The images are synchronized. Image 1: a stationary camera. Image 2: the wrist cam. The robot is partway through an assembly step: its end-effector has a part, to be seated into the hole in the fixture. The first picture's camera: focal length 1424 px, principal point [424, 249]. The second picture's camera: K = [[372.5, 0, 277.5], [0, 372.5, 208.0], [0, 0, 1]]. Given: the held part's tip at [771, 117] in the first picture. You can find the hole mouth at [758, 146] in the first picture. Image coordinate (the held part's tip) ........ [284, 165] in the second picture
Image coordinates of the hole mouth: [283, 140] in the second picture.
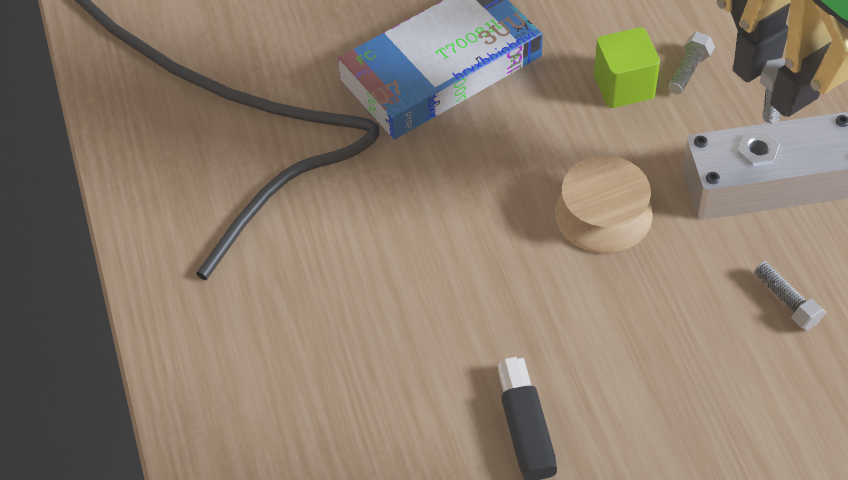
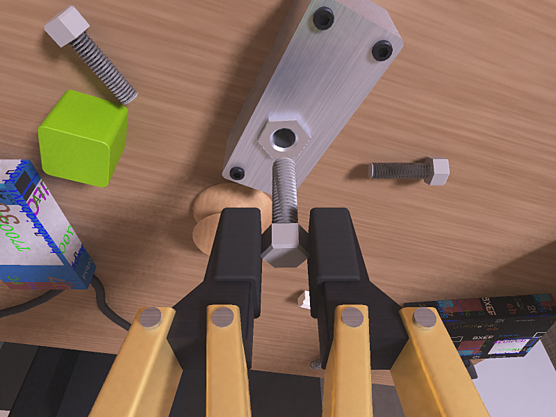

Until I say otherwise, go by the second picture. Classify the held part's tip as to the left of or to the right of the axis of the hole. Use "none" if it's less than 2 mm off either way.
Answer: none

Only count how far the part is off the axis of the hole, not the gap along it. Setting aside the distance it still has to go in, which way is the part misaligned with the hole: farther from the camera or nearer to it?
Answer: Nearer

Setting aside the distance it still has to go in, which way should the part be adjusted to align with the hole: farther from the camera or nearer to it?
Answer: Farther

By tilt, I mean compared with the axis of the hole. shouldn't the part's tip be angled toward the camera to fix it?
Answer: no

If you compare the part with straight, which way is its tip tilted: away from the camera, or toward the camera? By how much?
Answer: Toward the camera, 6 degrees

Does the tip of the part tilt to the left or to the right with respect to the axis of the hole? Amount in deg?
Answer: 0 degrees
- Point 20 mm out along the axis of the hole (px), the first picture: [765, 119]
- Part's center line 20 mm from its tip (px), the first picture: [774, 90]
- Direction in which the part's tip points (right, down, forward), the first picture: [0.13, 0.50, 0.86]
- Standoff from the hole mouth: 19 mm
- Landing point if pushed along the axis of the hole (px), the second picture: [283, 132]
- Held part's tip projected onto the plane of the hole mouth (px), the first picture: [764, 142]
